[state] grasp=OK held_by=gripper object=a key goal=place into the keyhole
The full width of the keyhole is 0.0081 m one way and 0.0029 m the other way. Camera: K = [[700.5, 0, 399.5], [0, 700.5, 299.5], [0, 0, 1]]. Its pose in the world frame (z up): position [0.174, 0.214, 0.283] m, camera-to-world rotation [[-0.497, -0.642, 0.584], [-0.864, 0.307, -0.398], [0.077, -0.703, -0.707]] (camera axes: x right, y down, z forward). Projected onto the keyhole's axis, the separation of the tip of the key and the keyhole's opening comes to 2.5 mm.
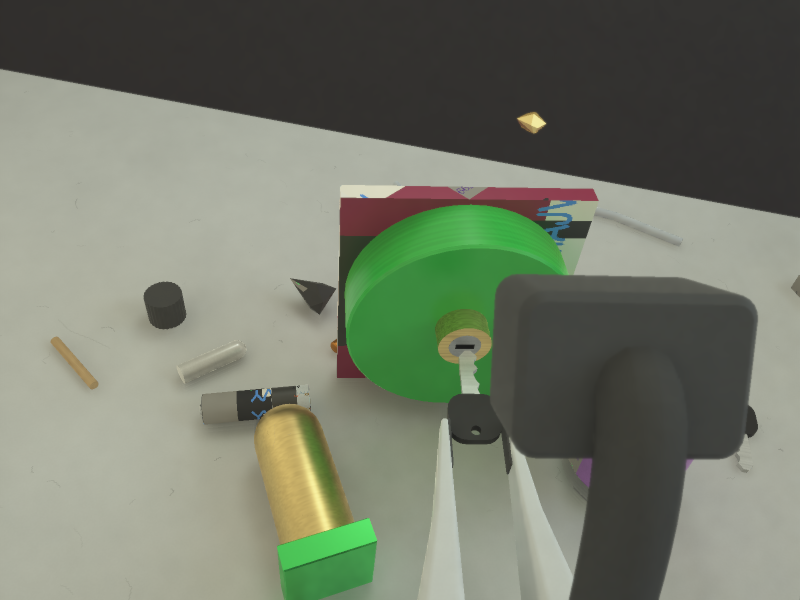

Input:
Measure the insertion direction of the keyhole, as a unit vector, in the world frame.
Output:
[0.90, -0.43, 0.00]
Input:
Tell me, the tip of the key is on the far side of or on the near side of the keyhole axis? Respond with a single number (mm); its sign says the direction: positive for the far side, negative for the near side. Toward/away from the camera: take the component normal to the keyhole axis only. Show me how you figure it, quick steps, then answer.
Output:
Tip at [467, 352], keyhole at [464, 346]
Gap along the axis ≈ 2.5 mm
Pushed straight in, it lands at [466, 347]
Its miss has a component of 1.5 px to the far side
Scale that way ≈ 1.54 px/mm
Offset = 1.5 / 1.54 = 1.0 mm
Answer: 1.0
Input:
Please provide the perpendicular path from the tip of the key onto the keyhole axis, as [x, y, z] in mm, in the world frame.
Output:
[0.3, 0.7, 0.8]
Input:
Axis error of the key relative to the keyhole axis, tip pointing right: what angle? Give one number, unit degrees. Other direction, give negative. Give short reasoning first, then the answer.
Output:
Tip at [467, 352]
30 mm back along its center line: [473, 415]
If it were straight, that would be at [478, 411]
The difference has a component of 5.5 px left
At about 2.6 px/mm, that's 5.5 / 2.6 = 2.1 mm
Its rear end leans asin(2.1 / 30) = 4° that way, so its tip points right
Answer: 4
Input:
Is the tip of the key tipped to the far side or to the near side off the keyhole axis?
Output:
near side
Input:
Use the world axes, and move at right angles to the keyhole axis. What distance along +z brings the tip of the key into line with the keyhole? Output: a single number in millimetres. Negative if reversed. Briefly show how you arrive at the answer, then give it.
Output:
Move right ≈ -0.5 mm, along [-0.41, -0.87, 0.26]
Move to the far side ≈ -1.0 mm, along [-0.11, -0.24, -0.96]
z: -0.5 × 0.26 + -1.0 × -0.96 = 0.8 mm
Answer: 0.8
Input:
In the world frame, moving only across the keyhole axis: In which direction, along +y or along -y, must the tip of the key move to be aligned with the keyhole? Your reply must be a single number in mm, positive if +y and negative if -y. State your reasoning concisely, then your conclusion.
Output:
Move right ≈ -0.5 mm, along [-0.41, -0.87, 0.26]
Move to the far side ≈ -1.0 mm, along [-0.11, -0.24, -0.96]
y: -0.5 × -0.87 + -1.0 × -0.24 = 0.7 mm
Answer: 0.7
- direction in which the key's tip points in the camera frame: [-0.02, -0.76, 0.65]
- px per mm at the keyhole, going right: 2.4
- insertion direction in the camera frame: [-0.08, -0.71, 0.70]
